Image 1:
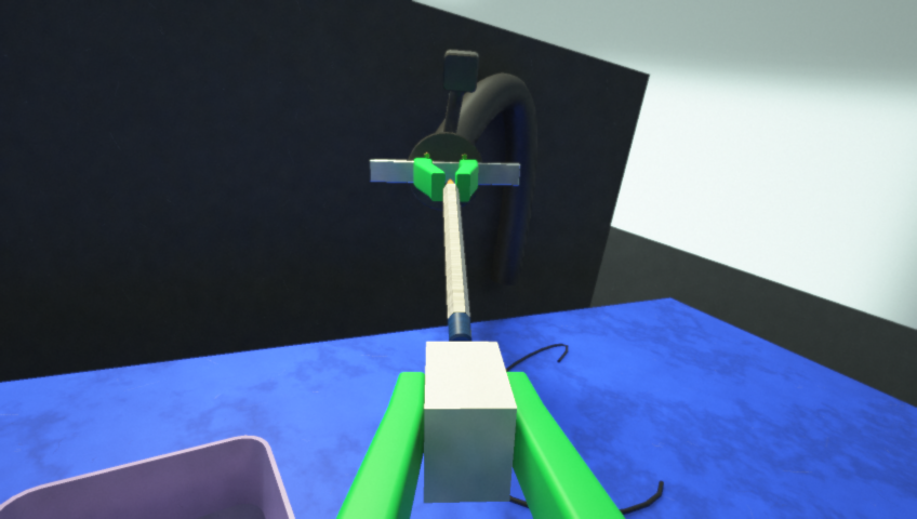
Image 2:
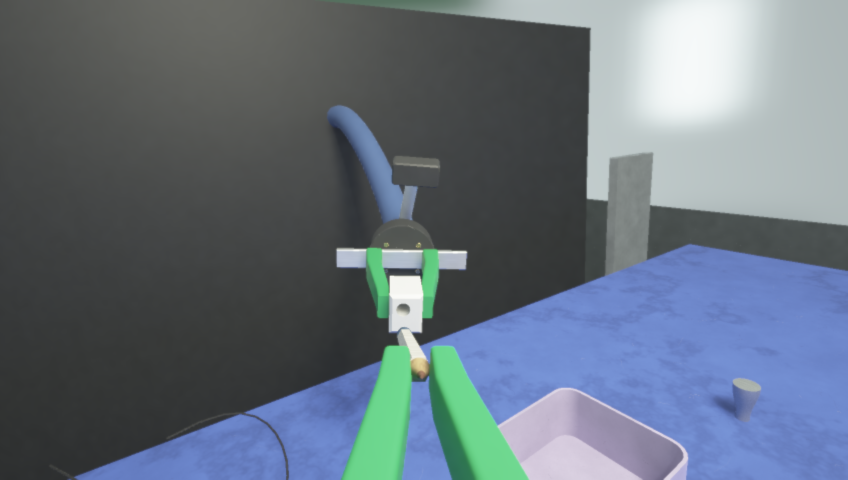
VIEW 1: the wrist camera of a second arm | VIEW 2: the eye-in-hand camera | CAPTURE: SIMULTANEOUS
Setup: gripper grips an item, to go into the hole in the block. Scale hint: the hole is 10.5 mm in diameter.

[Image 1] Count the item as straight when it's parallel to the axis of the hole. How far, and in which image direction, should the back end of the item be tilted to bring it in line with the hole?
3° to the left

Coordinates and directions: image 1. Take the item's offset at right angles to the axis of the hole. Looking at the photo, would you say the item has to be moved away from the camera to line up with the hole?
No

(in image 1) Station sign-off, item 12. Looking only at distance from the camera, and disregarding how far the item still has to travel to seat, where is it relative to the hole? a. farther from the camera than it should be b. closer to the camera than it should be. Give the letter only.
a

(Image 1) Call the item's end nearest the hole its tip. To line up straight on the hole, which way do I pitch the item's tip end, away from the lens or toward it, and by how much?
Toward the lens, 22°

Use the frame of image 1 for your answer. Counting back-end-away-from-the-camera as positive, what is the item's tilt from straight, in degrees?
-22 degrees

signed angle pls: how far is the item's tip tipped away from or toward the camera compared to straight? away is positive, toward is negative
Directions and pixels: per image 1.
+22°

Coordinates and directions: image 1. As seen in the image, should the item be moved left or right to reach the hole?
Right

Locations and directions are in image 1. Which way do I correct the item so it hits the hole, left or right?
right

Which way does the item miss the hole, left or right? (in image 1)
left
